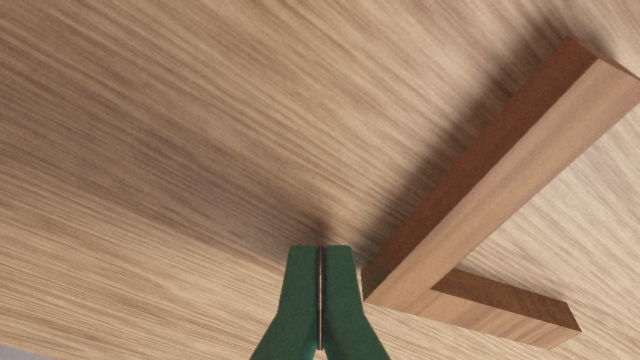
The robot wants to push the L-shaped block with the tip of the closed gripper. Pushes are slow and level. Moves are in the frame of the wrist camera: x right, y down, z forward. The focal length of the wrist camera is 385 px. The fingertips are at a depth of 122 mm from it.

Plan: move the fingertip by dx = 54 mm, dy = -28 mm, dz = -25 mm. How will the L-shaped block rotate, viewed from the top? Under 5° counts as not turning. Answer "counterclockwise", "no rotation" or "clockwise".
clockwise

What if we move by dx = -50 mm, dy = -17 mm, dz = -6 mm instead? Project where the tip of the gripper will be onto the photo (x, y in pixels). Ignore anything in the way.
(153, 216)

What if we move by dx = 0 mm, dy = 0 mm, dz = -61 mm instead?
(323, 357)
